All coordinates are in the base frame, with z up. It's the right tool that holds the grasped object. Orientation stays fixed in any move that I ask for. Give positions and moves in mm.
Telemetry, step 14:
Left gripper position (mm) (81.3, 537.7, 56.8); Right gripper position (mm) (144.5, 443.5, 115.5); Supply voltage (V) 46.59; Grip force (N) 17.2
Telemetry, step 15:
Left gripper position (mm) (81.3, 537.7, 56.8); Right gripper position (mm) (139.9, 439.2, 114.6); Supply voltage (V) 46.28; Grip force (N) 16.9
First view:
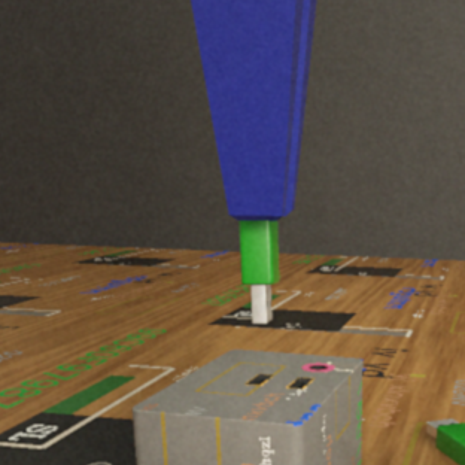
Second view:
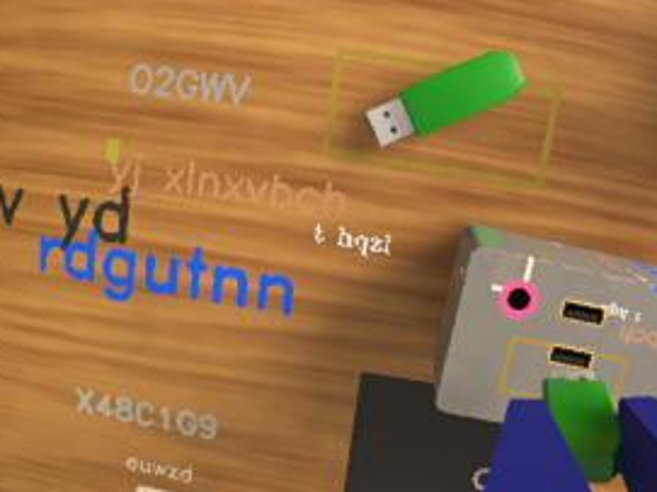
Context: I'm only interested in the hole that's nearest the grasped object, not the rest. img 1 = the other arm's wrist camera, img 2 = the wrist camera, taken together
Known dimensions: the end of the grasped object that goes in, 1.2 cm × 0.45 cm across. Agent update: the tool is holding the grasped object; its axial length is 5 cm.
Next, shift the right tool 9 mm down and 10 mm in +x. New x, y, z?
(149.9, 439.2, 105.6)
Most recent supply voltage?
46.28 V
